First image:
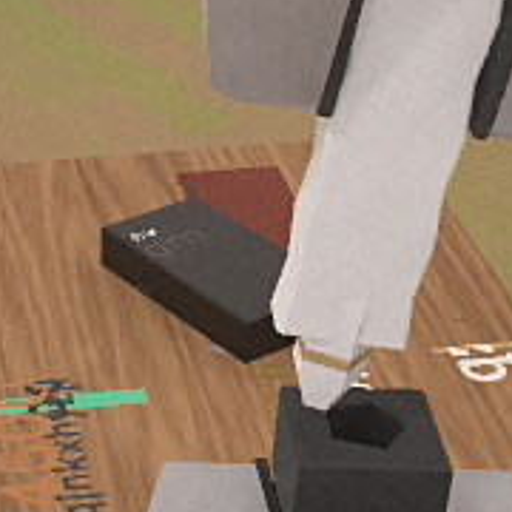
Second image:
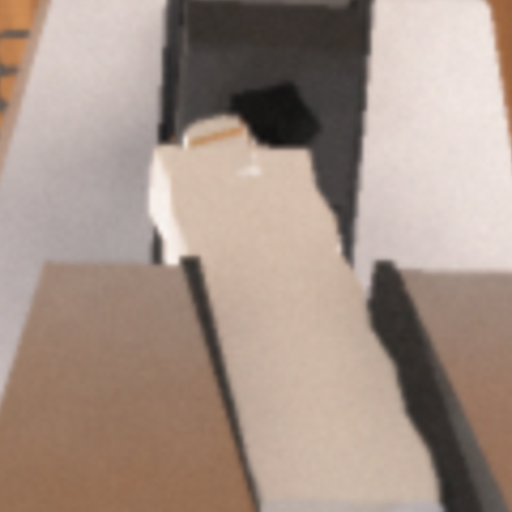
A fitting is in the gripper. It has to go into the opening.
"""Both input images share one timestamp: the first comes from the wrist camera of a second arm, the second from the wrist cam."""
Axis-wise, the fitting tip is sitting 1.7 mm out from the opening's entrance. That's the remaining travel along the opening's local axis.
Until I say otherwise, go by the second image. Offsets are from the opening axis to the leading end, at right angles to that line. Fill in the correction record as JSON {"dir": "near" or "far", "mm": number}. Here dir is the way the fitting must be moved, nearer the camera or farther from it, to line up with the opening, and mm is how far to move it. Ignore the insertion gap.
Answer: {"dir": "far", "mm": 0.7}
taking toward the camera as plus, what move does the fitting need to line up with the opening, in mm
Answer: -0.7 mm
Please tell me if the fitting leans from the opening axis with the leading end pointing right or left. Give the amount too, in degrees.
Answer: Left, 6°
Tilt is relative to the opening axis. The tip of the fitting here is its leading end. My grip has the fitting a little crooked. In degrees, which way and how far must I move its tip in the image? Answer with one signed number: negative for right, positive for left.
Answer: -6°
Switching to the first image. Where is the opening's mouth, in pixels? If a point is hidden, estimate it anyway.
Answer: [364, 423]
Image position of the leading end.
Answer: [317, 400]
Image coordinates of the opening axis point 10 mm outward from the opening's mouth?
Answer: [383, 299]
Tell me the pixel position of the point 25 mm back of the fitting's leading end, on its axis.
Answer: [405, 69]
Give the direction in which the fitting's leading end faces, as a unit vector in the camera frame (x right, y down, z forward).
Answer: [-0.14, 0.87, 0.48]
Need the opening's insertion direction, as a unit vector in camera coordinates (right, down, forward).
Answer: [-0.03, 0.87, 0.48]
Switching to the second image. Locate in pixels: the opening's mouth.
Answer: [270, 127]
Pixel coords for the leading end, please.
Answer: [212, 134]
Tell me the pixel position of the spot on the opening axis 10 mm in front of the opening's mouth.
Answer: [280, 204]
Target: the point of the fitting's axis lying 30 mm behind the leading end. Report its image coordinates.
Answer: [302, 405]
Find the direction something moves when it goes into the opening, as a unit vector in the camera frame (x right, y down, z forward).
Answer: [0.12, -0.40, 0.91]
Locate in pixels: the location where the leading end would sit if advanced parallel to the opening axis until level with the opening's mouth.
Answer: [211, 122]
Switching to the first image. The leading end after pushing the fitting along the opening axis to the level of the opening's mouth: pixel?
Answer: [314, 420]
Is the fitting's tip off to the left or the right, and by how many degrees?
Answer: The left, 6°
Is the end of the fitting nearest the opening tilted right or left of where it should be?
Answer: left
